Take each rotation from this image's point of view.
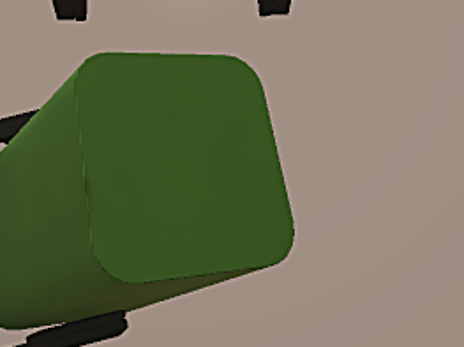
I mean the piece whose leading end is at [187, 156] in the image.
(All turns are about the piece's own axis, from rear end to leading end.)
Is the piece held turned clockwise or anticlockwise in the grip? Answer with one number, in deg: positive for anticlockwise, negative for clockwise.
-6
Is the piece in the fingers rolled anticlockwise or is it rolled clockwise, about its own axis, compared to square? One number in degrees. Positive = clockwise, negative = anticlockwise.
6
